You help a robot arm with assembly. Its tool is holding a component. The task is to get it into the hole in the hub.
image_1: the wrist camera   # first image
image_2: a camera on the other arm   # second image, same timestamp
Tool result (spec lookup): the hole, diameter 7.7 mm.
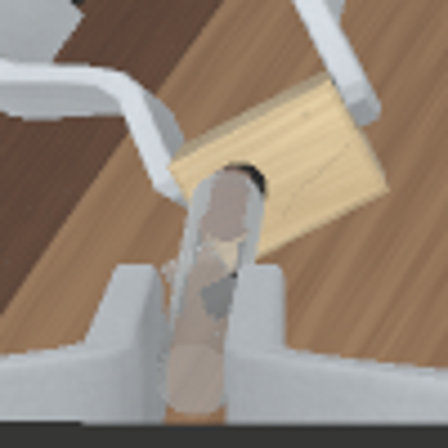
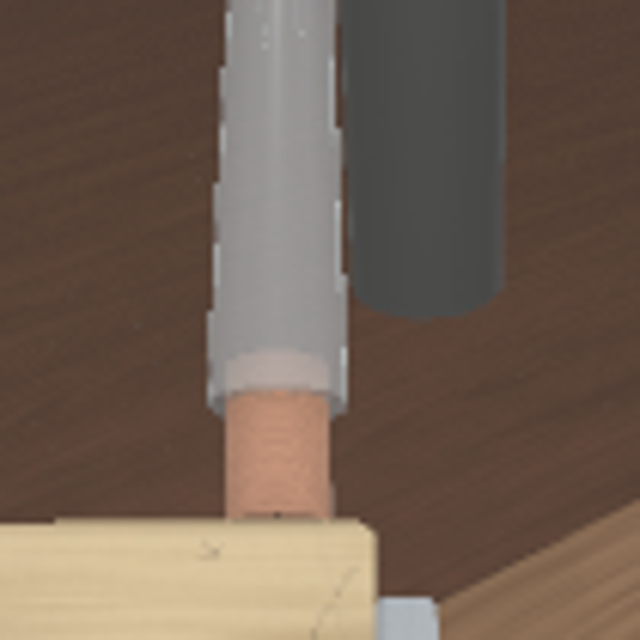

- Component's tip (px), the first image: (230, 191)
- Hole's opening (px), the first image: (240, 189)
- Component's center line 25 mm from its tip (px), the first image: (219, 244)
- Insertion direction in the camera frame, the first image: [0.00, -0.33, 0.94]
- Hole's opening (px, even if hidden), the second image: (259, 536)
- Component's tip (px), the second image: (277, 523)
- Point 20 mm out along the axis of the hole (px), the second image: (262, 268)
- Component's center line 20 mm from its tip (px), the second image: (278, 259)
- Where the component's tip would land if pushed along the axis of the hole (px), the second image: (277, 535)
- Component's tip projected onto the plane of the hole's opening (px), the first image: (230, 190)
